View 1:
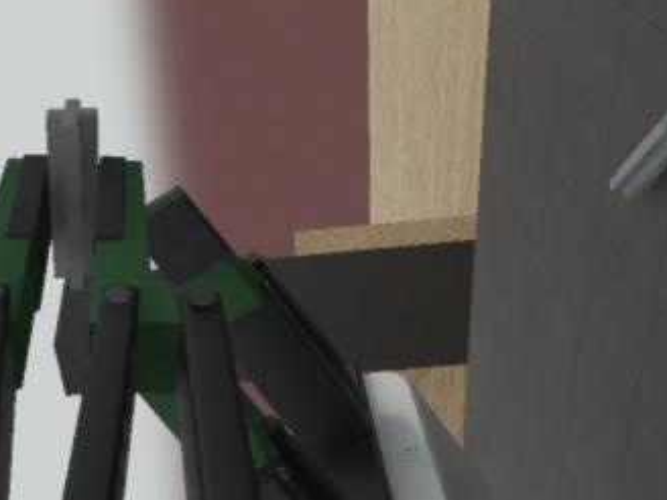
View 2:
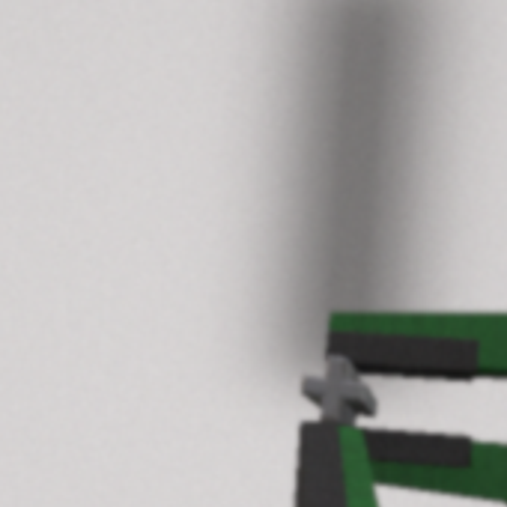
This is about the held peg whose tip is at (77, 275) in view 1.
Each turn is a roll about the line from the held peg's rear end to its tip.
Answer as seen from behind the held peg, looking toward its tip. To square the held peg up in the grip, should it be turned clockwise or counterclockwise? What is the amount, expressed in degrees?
3° clockwise
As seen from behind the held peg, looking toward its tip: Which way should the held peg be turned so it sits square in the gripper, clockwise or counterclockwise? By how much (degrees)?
3° clockwise
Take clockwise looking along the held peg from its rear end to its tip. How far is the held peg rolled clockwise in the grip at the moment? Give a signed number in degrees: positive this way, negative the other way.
-3
